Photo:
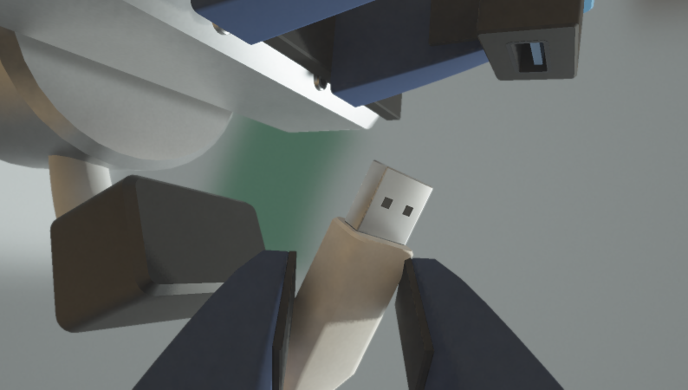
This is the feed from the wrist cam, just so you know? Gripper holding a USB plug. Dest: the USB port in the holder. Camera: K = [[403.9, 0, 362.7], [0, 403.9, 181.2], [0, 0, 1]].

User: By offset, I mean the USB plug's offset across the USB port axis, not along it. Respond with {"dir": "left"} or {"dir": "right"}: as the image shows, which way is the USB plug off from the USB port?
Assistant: {"dir": "left"}

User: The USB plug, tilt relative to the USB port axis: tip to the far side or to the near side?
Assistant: Near side

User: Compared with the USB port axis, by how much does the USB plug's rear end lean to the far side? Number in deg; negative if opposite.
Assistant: +4.1

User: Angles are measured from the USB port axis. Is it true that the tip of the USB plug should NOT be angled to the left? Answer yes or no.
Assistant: no

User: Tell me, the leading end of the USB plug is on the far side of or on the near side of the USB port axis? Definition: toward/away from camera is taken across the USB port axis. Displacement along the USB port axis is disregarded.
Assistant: Far side

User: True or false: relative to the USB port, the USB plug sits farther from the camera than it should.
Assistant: True

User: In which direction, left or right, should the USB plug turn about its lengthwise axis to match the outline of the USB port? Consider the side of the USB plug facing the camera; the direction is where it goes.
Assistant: Right

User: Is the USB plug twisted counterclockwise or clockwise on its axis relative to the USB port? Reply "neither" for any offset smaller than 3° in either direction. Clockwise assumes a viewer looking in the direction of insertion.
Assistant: Counterclockwise

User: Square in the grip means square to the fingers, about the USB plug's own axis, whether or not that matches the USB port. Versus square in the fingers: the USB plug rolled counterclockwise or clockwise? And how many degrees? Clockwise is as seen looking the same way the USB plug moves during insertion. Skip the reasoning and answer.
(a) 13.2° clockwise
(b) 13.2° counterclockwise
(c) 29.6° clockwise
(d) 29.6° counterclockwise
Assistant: c

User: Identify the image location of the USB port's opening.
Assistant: (530, 58)

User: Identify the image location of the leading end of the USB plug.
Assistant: (404, 173)

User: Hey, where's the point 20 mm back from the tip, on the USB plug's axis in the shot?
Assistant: (355, 273)

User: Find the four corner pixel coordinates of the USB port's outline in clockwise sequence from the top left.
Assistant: (510, 44), (543, 41), (547, 71), (519, 72)

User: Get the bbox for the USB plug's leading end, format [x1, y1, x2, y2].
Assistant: [372, 158, 434, 187]

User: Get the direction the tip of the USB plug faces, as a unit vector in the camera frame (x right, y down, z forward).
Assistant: [0.43, -0.90, -0.08]

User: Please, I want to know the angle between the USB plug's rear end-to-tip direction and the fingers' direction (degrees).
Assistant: 70.9

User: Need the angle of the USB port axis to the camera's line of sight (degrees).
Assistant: 67.9

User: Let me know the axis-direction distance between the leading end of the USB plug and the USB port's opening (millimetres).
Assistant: 21

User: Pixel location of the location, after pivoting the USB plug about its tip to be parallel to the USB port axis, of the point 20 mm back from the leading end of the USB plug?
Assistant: (389, 287)

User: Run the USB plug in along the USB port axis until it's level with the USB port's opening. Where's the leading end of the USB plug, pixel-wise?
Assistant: (419, 56)
